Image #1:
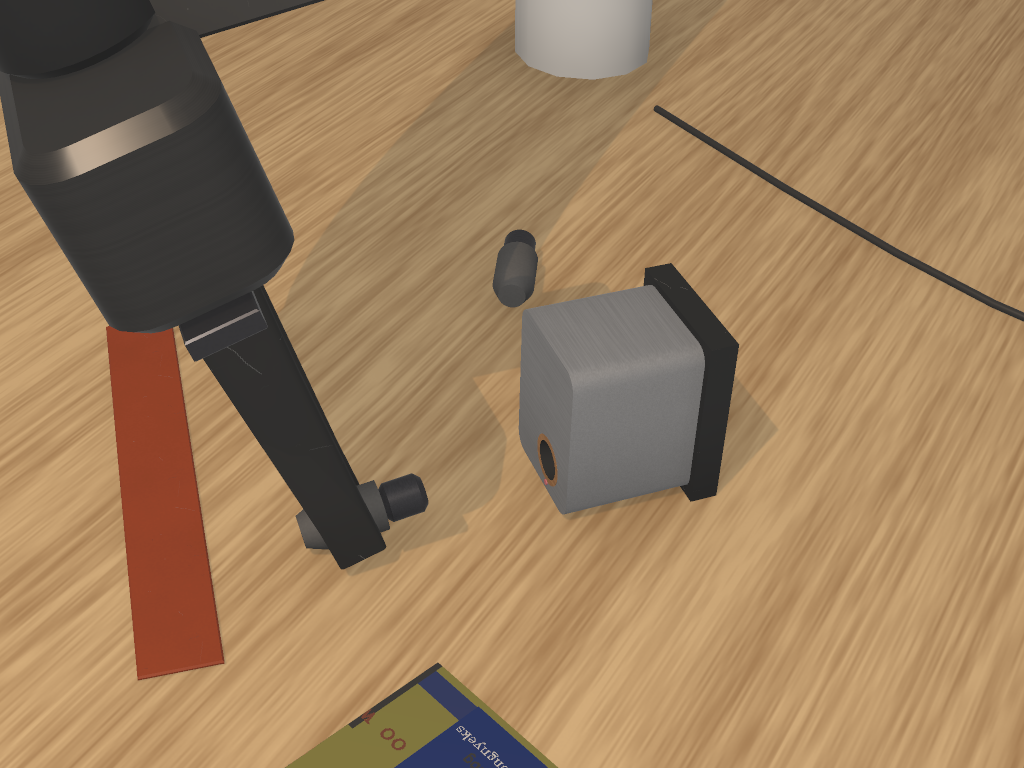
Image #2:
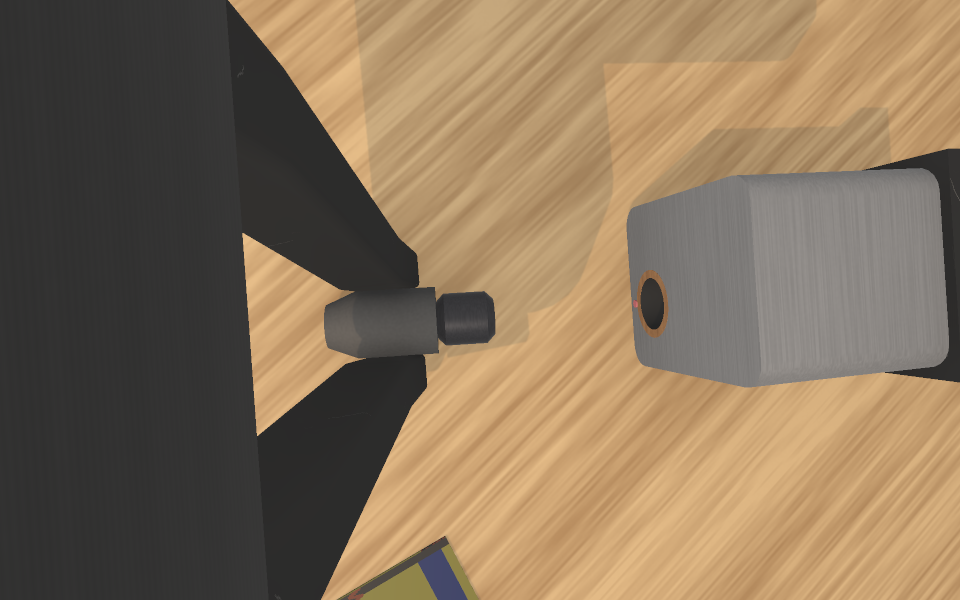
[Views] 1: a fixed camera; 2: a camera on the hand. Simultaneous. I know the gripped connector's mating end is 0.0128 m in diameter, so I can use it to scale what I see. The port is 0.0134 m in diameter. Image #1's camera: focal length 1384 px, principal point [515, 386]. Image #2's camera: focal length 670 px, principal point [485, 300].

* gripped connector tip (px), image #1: [423, 490]
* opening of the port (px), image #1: [547, 460]
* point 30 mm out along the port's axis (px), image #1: [459, 480]
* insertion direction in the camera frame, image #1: [0.94, -0.20, 0.29]
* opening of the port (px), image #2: [651, 303]
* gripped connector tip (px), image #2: [493, 316]
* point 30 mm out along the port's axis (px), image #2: [540, 312]
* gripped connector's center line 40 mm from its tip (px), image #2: [329, 326]
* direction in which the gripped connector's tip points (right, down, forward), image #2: [1.00, -0.06, 0.06]
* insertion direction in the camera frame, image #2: [0.98, -0.07, 0.21]
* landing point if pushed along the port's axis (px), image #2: [650, 303]
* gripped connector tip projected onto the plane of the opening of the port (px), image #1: [547, 461]
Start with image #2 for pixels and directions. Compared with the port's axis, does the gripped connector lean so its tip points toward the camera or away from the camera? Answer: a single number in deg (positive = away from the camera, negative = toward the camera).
-8
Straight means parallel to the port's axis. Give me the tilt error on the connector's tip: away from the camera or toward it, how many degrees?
Toward the camera, 8°
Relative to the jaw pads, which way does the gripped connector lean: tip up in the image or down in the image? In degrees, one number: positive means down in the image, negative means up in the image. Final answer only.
1
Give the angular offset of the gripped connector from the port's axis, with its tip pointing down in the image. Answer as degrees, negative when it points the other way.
1
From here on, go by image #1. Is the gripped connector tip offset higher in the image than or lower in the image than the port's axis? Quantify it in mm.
lower, 0.5 mm
